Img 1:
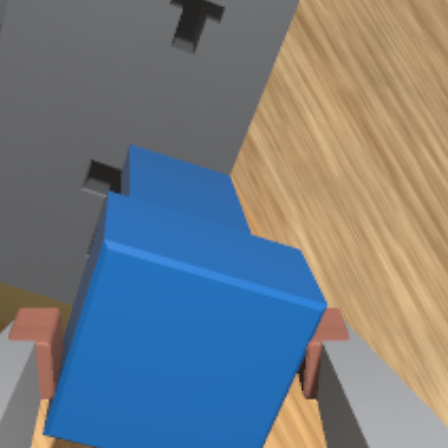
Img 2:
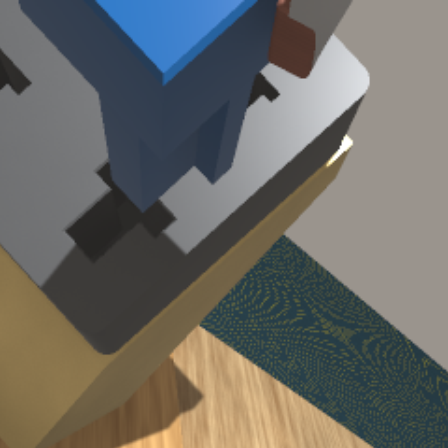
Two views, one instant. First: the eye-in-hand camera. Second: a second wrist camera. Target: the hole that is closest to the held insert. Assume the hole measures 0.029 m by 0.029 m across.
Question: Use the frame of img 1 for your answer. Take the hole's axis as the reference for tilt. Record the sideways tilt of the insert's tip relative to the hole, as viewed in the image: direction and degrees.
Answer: Left, 3°
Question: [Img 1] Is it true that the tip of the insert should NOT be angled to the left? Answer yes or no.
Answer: yes
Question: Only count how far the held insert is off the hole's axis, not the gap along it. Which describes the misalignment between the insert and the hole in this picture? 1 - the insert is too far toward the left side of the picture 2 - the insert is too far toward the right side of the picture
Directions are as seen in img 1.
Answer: 2
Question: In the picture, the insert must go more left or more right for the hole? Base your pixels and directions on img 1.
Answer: More left
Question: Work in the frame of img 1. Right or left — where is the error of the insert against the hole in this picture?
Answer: Right
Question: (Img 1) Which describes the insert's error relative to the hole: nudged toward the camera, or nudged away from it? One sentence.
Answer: It's nudged toward the camera.
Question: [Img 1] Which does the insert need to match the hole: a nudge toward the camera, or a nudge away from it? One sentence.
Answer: It needs a nudge away from the camera.
